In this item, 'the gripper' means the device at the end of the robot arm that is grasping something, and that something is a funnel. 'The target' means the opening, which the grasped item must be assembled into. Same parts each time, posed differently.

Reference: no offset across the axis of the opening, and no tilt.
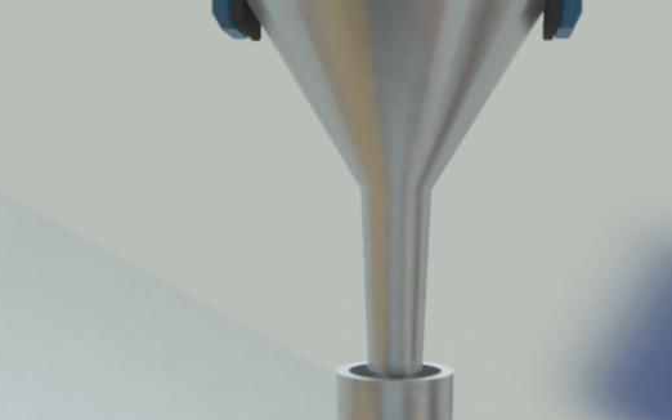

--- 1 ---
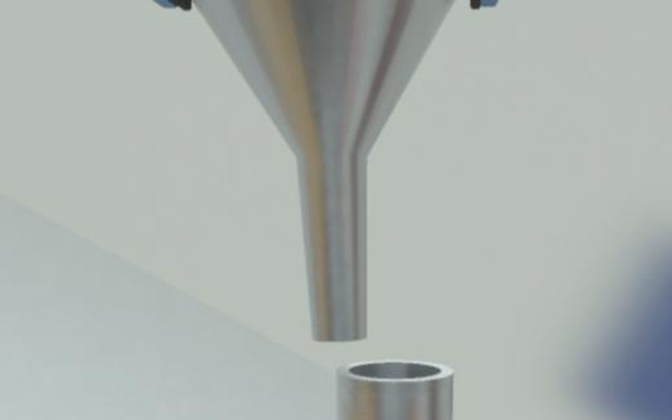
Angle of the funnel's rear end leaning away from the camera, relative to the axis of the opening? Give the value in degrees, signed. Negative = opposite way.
+1
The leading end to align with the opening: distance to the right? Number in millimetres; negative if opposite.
+9.0
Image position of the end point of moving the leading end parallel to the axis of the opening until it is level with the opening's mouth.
(339, 368)
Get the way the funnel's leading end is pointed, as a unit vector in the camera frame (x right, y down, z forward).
[0.02, 0.98, 0.19]
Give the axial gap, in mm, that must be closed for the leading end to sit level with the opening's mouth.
4.9 mm

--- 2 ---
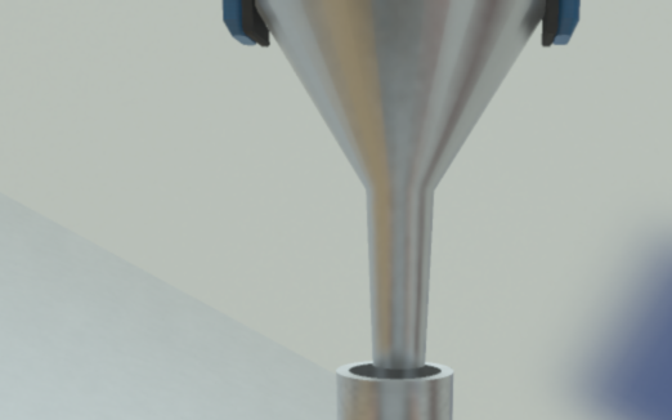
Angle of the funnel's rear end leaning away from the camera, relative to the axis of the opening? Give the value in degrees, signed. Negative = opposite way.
0
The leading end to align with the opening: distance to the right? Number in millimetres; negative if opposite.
-0.6
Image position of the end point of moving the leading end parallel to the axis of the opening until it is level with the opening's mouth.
(398, 365)
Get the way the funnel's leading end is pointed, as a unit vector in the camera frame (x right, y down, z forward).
[-0.01, 0.98, 0.20]
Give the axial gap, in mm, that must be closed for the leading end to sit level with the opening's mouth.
0.2 mm
